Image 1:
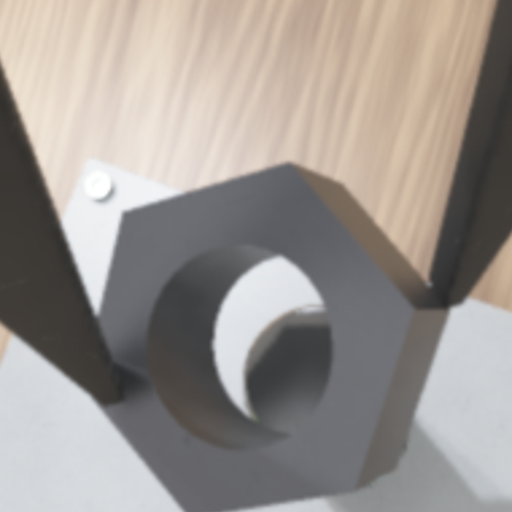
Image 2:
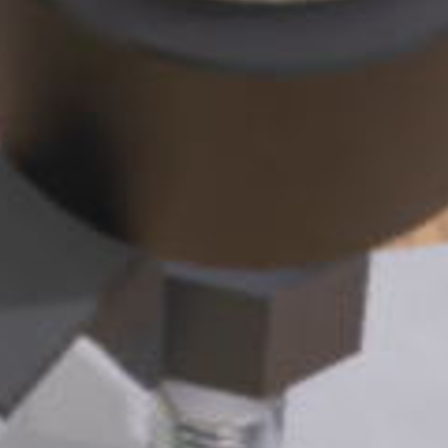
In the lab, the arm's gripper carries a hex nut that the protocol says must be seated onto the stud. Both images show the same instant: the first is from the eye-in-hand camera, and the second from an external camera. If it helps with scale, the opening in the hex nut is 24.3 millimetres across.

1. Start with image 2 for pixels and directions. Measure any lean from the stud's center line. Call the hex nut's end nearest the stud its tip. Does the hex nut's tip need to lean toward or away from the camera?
It needs to lean away from the camera.
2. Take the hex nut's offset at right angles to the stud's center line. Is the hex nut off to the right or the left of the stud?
It's off to the right.
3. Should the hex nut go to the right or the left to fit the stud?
It should go to the left.
